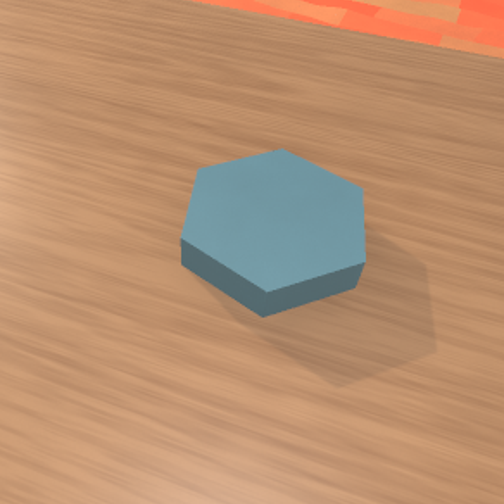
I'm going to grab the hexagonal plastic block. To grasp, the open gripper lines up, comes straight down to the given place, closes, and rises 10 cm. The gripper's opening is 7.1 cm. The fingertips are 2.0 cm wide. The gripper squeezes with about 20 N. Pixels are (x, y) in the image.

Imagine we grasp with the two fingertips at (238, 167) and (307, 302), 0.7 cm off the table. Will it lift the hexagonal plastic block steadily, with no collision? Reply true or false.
true
